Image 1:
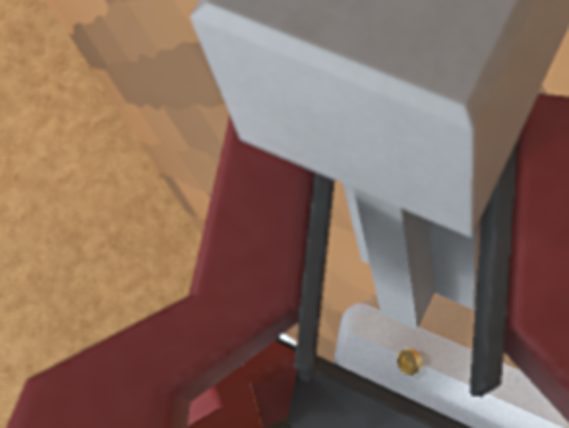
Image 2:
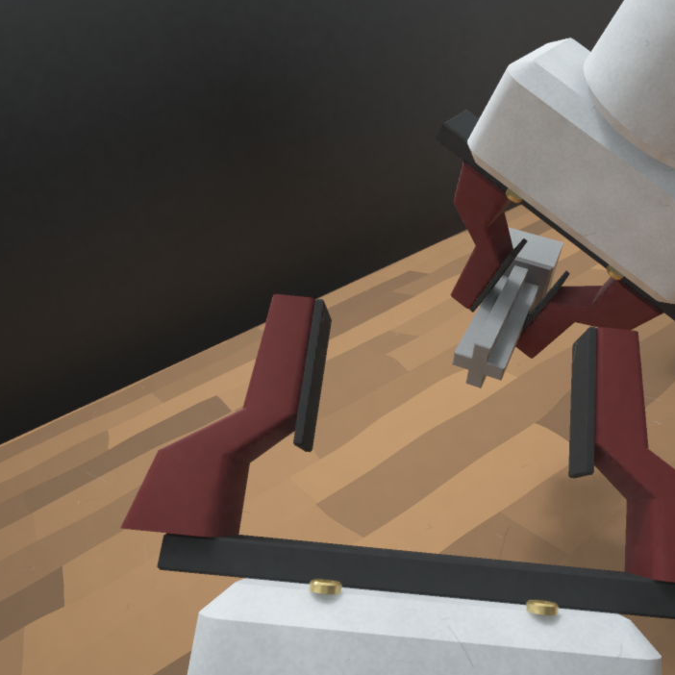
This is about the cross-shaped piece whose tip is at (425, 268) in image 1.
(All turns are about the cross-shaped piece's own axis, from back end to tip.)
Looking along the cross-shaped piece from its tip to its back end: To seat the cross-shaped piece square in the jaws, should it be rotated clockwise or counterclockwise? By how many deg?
21° clockwise
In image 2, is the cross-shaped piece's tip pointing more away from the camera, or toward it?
Toward
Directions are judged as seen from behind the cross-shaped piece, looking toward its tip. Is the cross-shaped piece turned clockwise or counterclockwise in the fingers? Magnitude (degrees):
21° clockwise
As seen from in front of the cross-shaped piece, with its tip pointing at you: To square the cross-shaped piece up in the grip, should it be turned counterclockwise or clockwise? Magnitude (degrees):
21° clockwise
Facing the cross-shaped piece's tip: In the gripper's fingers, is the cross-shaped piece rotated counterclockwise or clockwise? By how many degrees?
21° counterclockwise
